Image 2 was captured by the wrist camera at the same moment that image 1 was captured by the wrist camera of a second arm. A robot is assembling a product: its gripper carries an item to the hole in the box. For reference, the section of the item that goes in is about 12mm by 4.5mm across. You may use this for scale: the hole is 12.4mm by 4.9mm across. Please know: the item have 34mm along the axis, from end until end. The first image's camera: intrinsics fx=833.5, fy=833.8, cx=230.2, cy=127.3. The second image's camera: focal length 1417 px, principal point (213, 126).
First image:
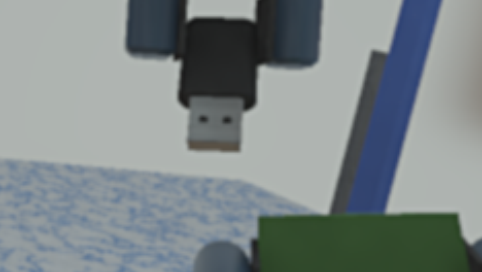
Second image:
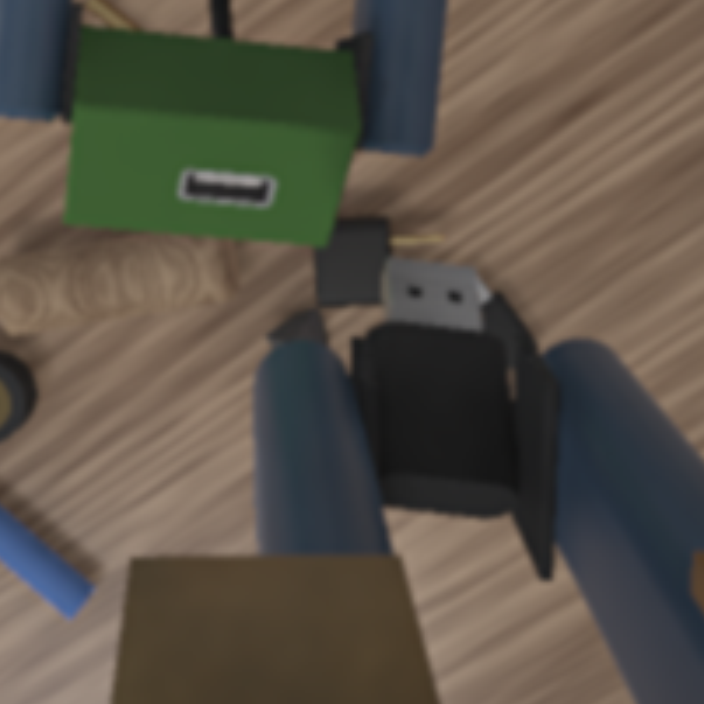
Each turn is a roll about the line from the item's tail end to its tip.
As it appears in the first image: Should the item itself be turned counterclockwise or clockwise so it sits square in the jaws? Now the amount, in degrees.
7.6 degrees clockwise

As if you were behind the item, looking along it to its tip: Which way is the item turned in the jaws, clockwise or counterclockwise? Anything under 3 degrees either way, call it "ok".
clockwise

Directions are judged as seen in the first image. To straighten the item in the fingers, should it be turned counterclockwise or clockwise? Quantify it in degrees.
7.6 degrees clockwise

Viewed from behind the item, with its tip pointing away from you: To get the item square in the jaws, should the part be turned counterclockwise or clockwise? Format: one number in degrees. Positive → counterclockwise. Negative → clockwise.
7.6

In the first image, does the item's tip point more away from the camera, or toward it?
toward

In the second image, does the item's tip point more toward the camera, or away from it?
away
